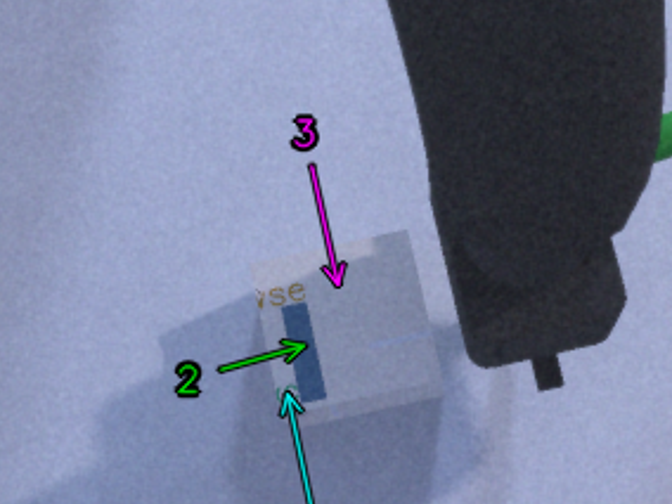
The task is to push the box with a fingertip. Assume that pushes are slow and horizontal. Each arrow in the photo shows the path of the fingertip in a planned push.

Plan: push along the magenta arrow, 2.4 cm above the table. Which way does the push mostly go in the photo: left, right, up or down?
down

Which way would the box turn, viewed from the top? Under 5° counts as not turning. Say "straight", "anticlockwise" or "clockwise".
straight
